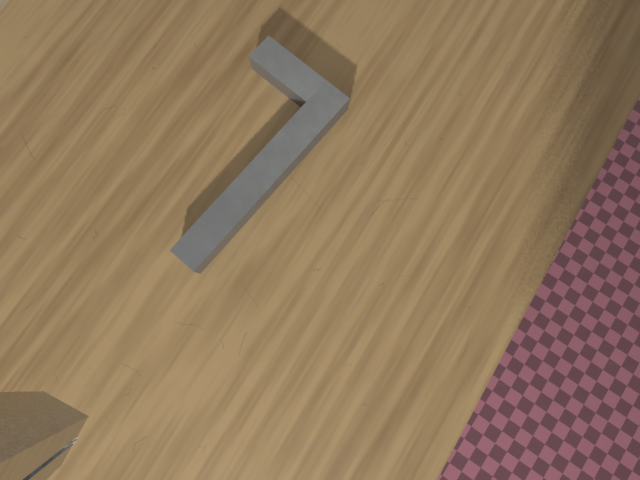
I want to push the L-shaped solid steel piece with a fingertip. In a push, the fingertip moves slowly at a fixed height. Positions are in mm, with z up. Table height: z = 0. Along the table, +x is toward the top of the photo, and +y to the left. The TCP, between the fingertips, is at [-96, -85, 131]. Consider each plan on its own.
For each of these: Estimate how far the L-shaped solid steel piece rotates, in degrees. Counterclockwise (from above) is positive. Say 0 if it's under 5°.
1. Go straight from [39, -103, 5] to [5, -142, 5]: -27
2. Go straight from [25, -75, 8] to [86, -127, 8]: -17
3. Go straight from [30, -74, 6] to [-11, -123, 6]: 23
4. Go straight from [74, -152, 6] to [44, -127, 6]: 0
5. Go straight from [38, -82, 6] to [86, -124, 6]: -18
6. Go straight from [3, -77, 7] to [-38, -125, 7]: 39
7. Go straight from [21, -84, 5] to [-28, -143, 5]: 33
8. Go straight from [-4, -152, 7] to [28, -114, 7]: 20
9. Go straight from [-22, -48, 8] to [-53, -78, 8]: 14
